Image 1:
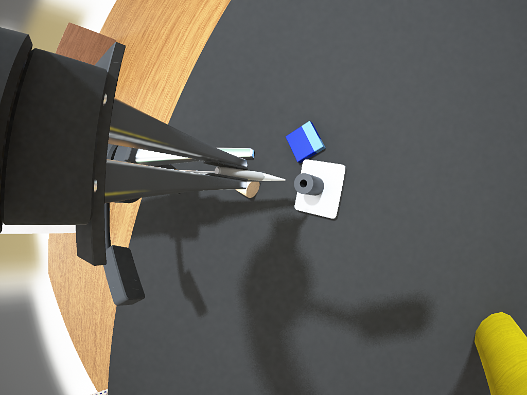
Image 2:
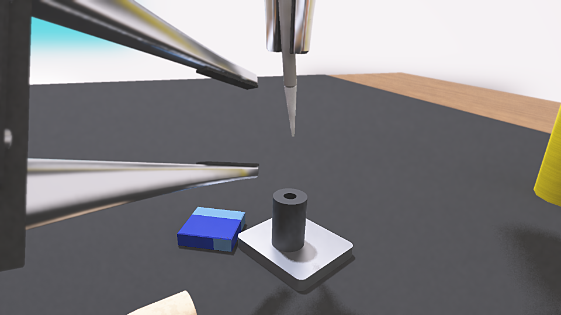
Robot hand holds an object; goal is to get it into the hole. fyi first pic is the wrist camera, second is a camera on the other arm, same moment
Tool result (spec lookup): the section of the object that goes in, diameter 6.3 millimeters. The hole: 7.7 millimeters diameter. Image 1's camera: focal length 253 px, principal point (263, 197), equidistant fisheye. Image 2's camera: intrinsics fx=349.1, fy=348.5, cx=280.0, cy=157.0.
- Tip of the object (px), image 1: (284, 180)
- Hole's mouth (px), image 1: (303, 183)
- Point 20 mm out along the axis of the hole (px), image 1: (294, 181)
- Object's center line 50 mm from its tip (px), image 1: (239, 173)
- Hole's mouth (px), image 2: (290, 196)
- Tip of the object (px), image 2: (293, 136)
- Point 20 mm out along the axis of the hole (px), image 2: (291, 164)
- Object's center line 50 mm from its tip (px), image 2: (288, 41)
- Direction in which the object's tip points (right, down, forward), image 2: [0.07, 0.86, 0.50]
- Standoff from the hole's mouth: 36.9 mm
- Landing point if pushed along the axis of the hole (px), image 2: (290, 196)
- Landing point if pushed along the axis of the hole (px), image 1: (302, 183)

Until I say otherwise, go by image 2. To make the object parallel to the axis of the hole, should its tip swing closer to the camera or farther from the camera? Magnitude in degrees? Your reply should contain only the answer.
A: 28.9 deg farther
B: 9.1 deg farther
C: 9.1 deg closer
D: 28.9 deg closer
C

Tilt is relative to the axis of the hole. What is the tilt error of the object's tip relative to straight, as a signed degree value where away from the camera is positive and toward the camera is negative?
+9.1°

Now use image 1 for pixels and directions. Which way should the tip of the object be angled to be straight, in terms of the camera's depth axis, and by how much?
Away from the camera, 10.2°

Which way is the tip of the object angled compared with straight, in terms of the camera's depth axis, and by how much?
Toward the camera, 10.2°

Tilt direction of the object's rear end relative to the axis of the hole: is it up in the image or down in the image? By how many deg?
Down, 2.7 deg
